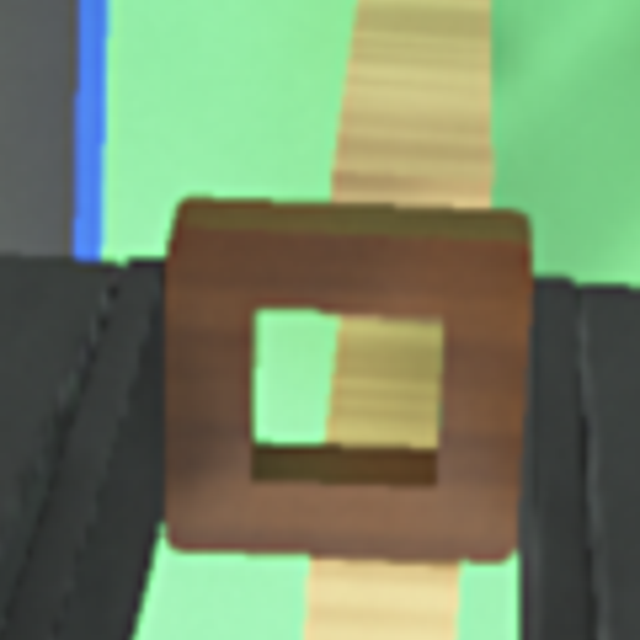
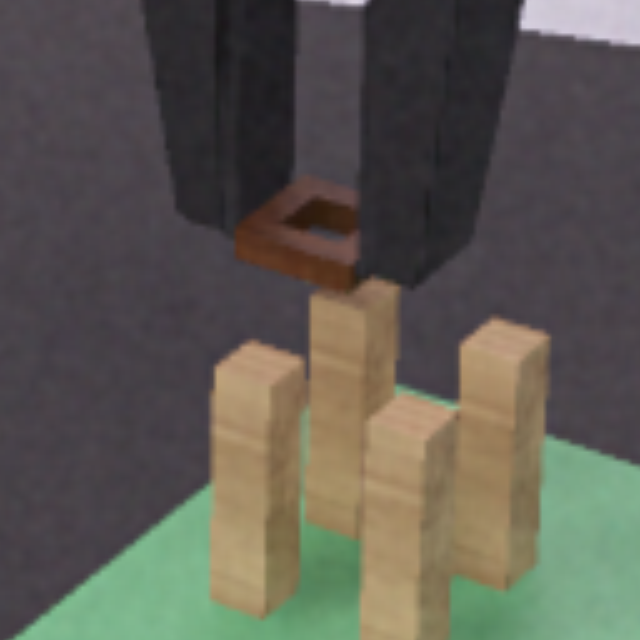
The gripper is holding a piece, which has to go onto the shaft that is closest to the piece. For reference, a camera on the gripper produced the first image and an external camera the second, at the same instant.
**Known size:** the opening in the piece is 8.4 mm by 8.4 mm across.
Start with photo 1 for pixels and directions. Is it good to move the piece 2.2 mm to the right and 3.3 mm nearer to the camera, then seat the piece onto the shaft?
Yes. It's already straight, so go ahead.
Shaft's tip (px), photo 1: x=406, y=250
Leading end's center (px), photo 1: x=349, y=362
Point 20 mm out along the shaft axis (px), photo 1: x=393, y=433
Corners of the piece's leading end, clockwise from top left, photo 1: x=175, y=191, x=532, y=207, x=513, y=523, x=172, y=510
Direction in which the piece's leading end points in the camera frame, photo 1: [-0.04, -0.38, 0.92]
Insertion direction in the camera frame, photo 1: [-0.04, -0.38, 0.92]
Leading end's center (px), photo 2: x=326, y=250
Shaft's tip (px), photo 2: x=355, y=290
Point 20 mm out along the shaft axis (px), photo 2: x=360, y=141
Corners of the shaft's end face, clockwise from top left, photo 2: x=311, y=294, x=345, y=268, x=399, y=286, x=365, y=312
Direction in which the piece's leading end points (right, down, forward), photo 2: [-0.07, 0.90, 0.42]
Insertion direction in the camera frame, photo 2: [-0.06, 0.90, 0.42]
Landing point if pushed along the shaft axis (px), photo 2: x=324, y=296
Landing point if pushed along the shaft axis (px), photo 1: x=355, y=308
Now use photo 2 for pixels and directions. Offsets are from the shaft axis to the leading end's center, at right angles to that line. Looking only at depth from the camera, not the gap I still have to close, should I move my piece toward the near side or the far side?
Toward the far side.
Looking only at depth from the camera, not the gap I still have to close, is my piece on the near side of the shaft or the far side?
It's on the near side.
